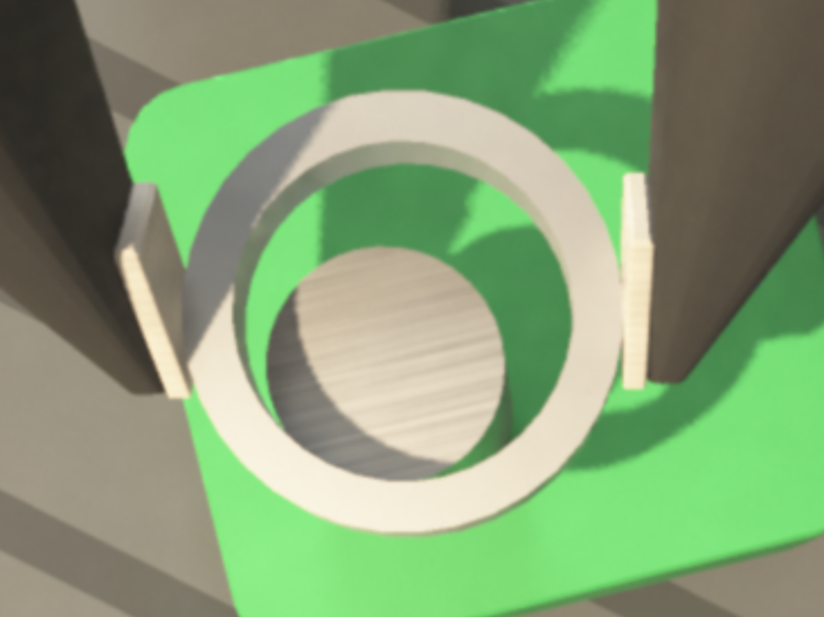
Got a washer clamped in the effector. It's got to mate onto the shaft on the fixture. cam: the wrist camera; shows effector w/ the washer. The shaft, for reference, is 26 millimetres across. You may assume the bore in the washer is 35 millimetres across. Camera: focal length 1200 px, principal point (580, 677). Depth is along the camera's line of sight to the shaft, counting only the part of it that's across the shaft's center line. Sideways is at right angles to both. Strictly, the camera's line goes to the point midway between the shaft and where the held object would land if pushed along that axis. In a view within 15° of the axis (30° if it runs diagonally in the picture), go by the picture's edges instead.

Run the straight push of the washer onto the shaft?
No. Move the washer 4 mm left. Then push it straight on.
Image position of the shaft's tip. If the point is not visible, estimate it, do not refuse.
(384, 366)
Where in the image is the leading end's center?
(409, 326)
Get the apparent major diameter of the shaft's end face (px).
239
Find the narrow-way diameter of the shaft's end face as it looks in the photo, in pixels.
236
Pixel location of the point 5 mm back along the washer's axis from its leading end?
(403, 312)
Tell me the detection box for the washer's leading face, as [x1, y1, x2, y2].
[199, 116, 618, 536]
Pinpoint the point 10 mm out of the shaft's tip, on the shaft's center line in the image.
(370, 340)
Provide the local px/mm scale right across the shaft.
9.2
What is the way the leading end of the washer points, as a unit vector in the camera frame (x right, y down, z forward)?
[-0.02, -0.01, 1.00]
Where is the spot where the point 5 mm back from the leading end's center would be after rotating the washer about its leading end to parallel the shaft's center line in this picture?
(403, 312)
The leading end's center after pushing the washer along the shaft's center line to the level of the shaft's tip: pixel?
(412, 332)
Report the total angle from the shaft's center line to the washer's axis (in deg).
0
